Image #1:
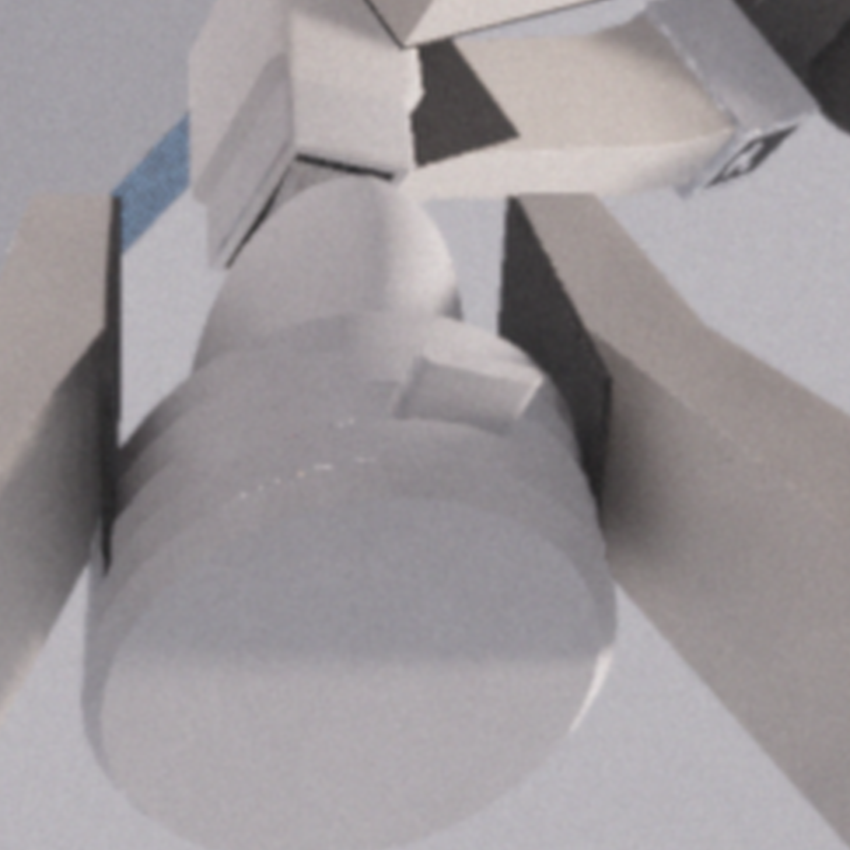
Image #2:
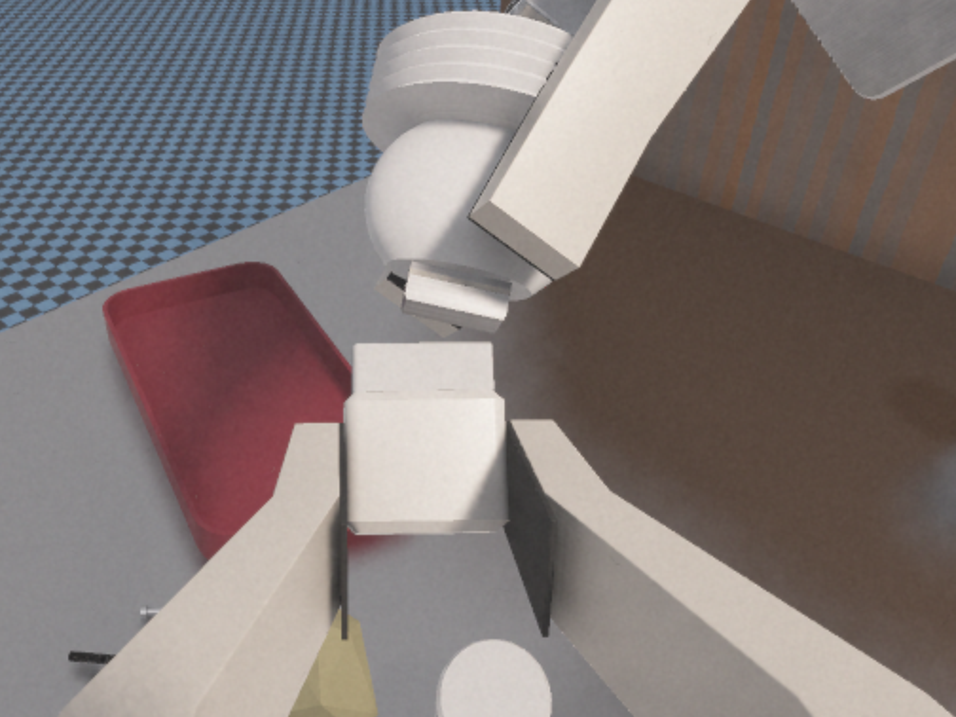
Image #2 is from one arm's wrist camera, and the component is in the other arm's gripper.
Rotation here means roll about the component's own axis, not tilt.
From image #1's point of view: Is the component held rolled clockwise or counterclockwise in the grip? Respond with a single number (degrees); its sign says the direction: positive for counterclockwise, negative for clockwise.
-17
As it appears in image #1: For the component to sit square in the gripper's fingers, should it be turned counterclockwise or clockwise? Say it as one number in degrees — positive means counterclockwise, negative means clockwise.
17
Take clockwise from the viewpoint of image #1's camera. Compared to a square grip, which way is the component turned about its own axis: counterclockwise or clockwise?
Clockwise
